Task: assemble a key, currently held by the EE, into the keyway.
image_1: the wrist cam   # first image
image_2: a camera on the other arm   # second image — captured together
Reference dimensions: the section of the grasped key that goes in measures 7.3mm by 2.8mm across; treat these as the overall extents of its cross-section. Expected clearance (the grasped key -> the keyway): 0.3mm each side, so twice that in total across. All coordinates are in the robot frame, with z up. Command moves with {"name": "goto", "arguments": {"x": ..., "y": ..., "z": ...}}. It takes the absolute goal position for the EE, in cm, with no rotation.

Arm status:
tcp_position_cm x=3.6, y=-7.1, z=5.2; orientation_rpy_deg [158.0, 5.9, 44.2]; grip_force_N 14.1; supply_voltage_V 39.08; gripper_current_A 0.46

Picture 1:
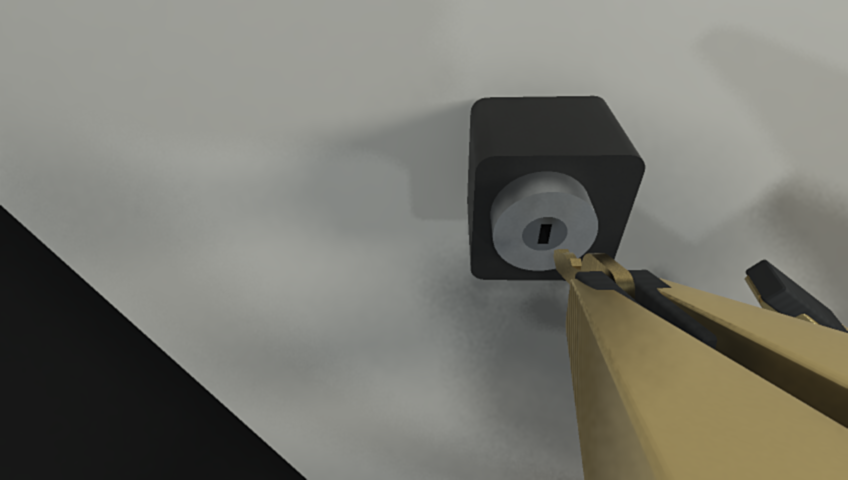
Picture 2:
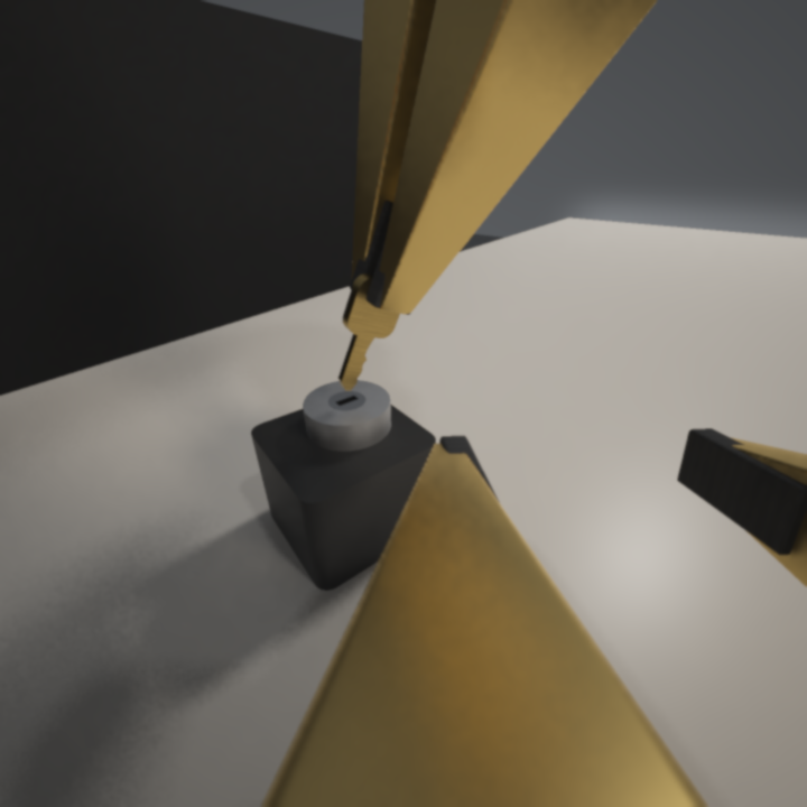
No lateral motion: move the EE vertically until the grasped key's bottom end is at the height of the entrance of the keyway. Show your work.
Now at x=3.6, y=-7.1, z=5.2
Move by x=0.0, y=0.0, z=-0.7
x: 3.6 + 0.0 = 3.6
y: -7.1 + 0.0 = -7.1
z: 5.2 - 0.7 = 4.5
=> {"name": "goto", "arguments": {"x": 3.6, "y": -7.1, "z": 4.5}}

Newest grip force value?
14.1 N
